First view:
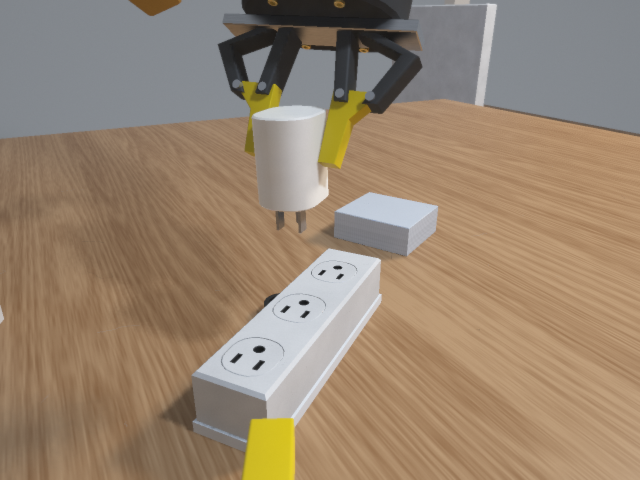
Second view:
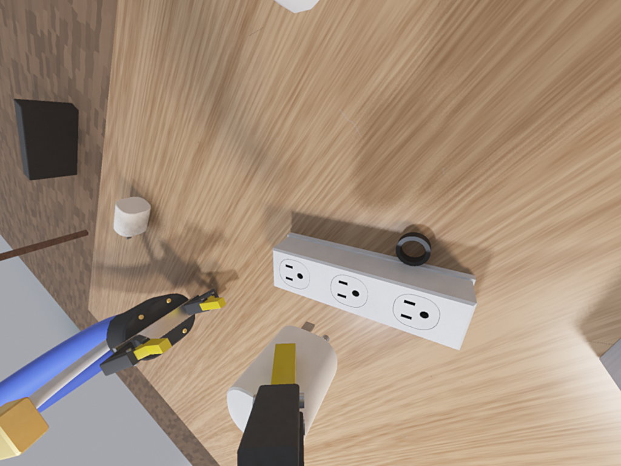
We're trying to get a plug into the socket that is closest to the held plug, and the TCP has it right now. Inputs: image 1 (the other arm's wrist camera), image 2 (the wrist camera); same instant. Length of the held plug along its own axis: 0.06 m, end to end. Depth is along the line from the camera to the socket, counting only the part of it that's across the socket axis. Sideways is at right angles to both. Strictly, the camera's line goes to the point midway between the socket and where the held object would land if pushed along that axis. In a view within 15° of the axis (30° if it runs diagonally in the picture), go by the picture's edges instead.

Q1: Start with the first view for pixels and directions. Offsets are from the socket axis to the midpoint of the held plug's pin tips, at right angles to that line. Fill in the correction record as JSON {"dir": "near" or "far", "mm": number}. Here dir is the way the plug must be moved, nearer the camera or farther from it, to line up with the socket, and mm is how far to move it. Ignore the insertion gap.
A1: {"dir": "far", "mm": 3}

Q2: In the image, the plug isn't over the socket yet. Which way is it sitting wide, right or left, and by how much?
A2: Left, 1 mm

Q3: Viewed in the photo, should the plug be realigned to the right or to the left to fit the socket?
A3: Right

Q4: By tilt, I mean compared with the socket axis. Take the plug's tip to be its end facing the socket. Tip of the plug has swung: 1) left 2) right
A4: 2
